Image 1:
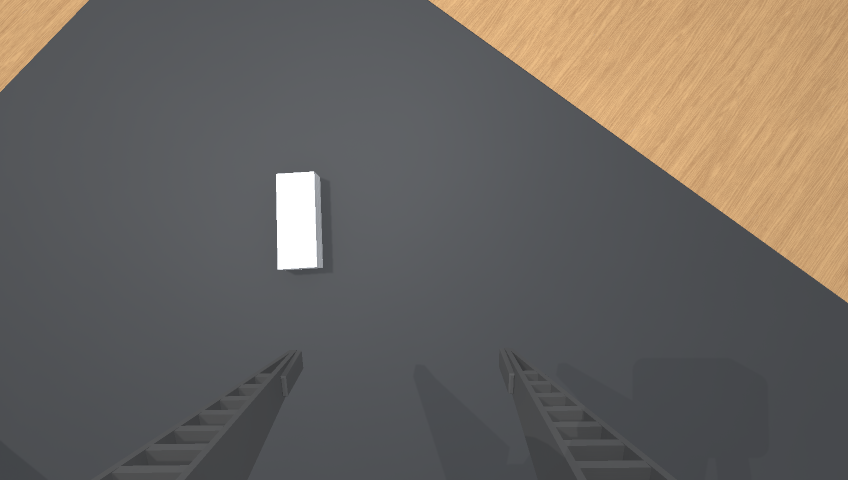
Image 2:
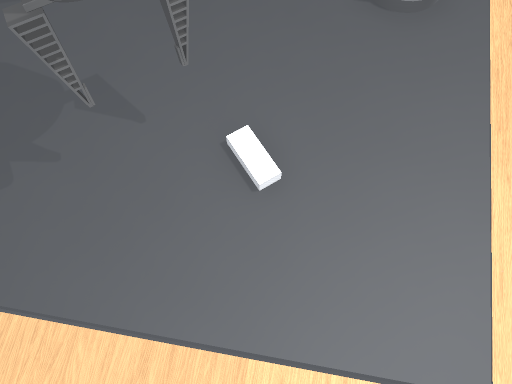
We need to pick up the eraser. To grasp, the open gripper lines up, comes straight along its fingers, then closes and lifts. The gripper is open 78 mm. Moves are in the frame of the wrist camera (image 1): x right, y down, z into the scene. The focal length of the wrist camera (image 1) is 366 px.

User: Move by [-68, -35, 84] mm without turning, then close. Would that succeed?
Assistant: Yes

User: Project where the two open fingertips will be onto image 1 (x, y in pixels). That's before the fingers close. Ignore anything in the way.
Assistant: [238, 259] and [363, 257]

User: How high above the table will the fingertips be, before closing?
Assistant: 7 mm
